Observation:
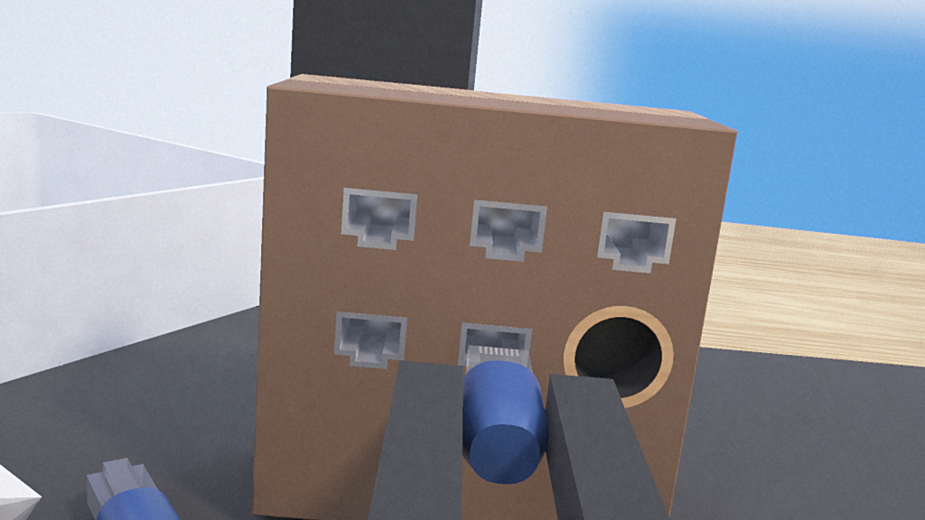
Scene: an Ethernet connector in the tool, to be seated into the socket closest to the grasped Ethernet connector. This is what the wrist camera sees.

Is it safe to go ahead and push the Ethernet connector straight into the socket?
Yes. It's lined up and straight, so push it straight in.
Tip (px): [496, 363]
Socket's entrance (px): [494, 347]
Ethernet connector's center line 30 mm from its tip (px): [502, 433]
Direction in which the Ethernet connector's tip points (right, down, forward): [0.00, -0.26, 0.96]
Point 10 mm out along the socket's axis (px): [496, 365]
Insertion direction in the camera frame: [0.00, -0.26, 0.96]
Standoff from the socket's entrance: 8.7 mm
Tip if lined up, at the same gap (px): [496, 363]
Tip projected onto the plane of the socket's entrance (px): [495, 347]
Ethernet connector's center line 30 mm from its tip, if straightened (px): [503, 433]
